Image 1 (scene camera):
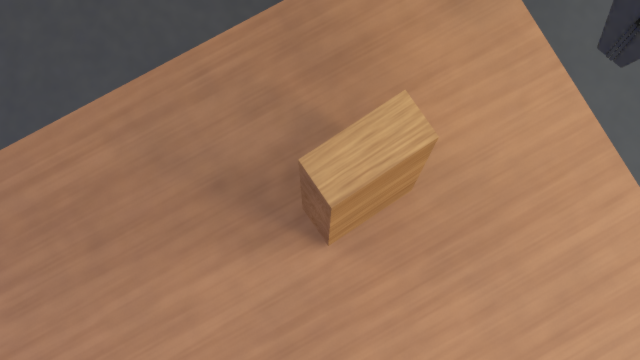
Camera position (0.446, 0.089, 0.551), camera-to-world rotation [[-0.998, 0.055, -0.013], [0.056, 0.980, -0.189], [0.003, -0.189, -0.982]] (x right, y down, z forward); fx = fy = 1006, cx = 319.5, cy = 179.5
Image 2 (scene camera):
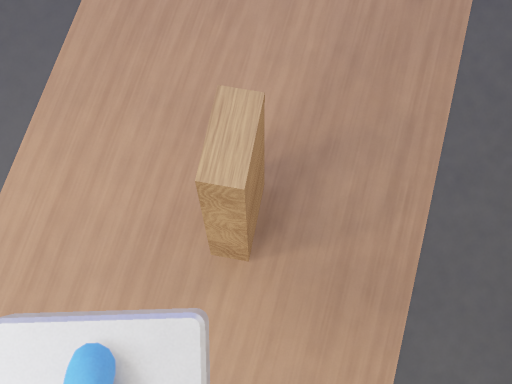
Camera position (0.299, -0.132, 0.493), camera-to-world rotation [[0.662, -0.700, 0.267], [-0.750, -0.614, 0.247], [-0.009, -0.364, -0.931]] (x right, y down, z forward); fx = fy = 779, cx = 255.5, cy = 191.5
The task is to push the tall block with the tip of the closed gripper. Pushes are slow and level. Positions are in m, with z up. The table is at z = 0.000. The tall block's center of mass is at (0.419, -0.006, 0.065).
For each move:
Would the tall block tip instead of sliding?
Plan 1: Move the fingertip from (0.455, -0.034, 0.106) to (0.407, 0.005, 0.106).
Yes.
